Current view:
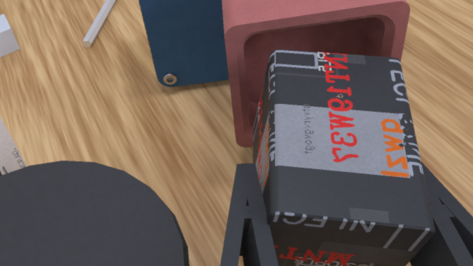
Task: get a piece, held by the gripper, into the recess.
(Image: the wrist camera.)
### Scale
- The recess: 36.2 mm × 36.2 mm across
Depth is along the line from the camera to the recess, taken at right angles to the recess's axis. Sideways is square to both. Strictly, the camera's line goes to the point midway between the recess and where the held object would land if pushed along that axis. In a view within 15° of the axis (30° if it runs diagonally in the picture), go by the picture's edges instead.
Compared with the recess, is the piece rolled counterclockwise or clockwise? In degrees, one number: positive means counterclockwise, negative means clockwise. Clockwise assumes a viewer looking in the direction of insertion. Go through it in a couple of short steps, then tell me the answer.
Across its tip, its midline runs from [262, 92] to [378, 101]
Matched to the recess, that would run from [261, 99] to [381, 93]
So it's rolled about 11° clockwise
Final answer: -11
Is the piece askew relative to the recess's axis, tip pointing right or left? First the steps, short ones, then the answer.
Tip at [319, 96]
30 mm back along its center line: [326, 185]
If it were straight, that would be at [340, 178]
The difference has a component of 15.6 px left
At about 4.4 px/mm, that's 15.6 / 4.4 = 3.5 mm
Its tail end leans asin(3.5 / 30) = 7° that way, so its tip points right
Final answer: right
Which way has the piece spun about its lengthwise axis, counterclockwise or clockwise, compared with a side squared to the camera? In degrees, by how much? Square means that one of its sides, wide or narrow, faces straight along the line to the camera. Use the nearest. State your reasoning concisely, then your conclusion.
Across its tip, its midline runs from [262, 92] to [378, 101]
Square to the camera, that would run from [262, 103] to [382, 89]
So it's rolled about 17° clockwise
Final answer: 17° clockwise
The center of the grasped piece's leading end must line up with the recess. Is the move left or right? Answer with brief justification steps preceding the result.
Tip at [319, 96], recess at [311, 84]
Gap along the axis ≈ 5.3 mm
Pushed straight in, it lands at [316, 84]
Its miss has a component of 4.8 px right
Scale that way ≈ 3.75 px/mm
Offset = 4.8 / 3.75 = 1.3 mm
Final answer: left
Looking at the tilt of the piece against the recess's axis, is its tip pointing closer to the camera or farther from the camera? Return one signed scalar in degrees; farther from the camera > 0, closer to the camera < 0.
-4
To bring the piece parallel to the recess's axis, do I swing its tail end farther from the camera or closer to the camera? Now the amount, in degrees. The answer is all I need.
4° closer
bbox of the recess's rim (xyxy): [243, 19, 388, 136]
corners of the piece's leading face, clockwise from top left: [272, 48], [400, 58], [360, 137], [254, 128]
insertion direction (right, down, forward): [0.07, -0.75, 0.66]
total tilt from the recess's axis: 8°
